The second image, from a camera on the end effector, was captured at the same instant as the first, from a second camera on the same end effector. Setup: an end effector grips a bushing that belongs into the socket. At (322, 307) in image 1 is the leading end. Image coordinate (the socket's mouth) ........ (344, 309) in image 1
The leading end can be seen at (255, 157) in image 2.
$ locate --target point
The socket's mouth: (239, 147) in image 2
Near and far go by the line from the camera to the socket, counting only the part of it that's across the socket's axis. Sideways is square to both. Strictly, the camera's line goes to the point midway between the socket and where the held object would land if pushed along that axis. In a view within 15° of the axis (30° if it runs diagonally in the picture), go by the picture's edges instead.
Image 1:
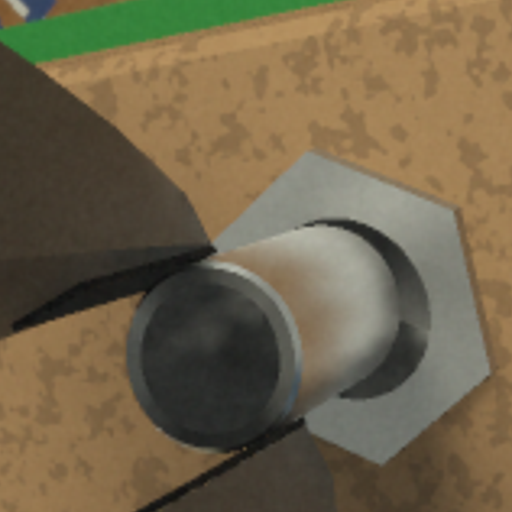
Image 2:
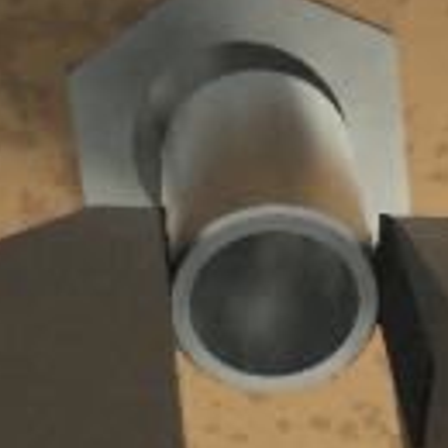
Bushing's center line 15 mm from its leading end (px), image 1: (248, 340)
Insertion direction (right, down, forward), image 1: [0.31, -0.15, 0.94]
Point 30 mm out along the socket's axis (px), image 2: (232, 279)
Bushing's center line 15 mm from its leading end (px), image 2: (267, 254)
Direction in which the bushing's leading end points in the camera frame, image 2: [0.01, -0.48, 0.88]
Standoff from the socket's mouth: 0.003 m
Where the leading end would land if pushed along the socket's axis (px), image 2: (255, 147)
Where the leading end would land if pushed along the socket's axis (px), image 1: (336, 297)

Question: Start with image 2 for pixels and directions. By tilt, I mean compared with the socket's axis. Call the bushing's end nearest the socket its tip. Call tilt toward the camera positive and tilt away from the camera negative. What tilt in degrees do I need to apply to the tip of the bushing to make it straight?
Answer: -10.2°

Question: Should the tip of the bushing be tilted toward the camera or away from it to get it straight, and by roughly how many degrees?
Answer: Away from the camera, 10.2°

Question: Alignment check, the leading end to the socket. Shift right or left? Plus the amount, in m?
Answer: 0.001 m left
